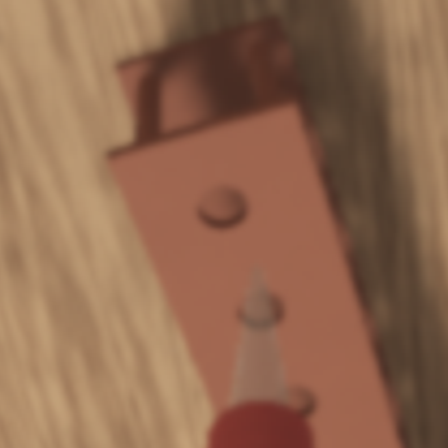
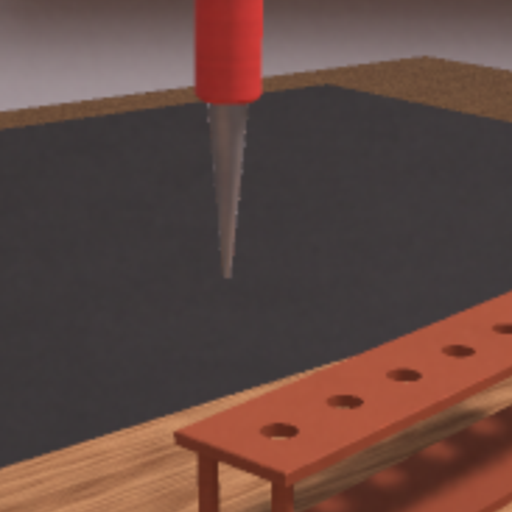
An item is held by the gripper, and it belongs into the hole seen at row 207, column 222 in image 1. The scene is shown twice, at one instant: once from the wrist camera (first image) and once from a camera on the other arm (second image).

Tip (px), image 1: (257, 270)
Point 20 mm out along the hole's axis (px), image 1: (226, 267)
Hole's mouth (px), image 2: (279, 431)
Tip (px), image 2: (226, 276)
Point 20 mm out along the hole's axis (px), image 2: (279, 350)
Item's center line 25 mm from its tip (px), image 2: (227, 164)
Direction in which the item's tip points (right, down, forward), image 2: [-0.02, 0.90, 0.44]
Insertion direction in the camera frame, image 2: [0.00, 0.91, 0.41]
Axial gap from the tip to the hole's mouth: 38.2 mm
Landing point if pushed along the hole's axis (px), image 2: (228, 434)
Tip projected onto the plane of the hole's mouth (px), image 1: (245, 152)

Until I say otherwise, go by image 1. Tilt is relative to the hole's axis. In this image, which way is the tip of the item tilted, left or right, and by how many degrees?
Right, 2 degrees

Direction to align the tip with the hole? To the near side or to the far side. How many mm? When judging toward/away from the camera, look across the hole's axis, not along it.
10.9 mm to the far side

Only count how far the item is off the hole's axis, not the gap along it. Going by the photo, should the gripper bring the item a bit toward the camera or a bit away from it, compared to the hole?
A bit away from the camera, 10.9 mm.

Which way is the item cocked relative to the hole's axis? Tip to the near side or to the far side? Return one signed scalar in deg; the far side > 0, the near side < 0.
0

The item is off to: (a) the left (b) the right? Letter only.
b

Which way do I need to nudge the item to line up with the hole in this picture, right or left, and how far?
Left, 4.8 mm
